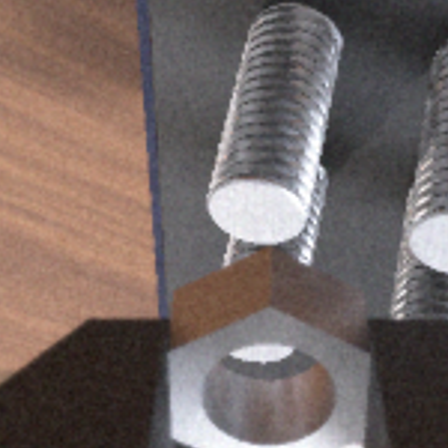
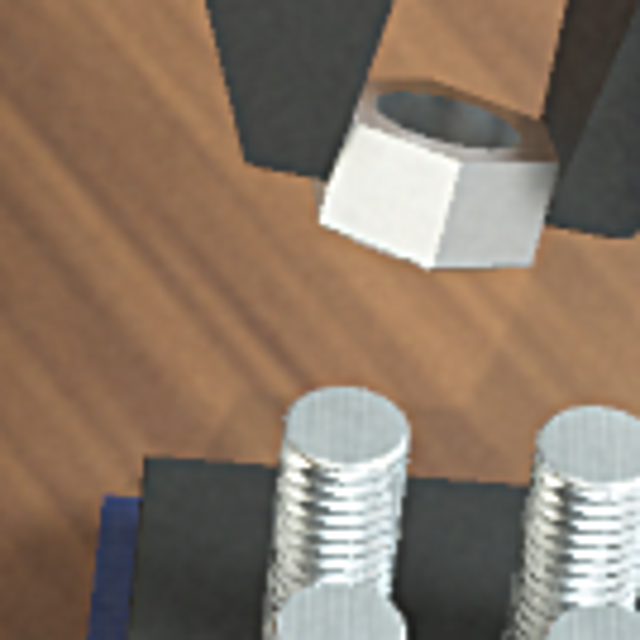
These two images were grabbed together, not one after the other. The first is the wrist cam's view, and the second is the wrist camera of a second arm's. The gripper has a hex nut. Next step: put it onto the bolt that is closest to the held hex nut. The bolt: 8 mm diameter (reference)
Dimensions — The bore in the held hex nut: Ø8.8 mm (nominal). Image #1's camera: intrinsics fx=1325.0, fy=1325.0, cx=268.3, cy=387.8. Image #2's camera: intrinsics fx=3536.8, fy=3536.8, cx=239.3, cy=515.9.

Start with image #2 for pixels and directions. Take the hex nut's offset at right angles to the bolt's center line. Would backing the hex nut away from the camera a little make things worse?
Yes
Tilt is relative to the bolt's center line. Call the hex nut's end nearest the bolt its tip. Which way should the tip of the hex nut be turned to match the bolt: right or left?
Right
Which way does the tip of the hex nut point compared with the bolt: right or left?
Left
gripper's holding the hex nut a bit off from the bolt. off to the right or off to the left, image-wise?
to the right
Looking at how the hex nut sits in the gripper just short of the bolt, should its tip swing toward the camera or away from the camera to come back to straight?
Its tip should swing 19° away from the camera.
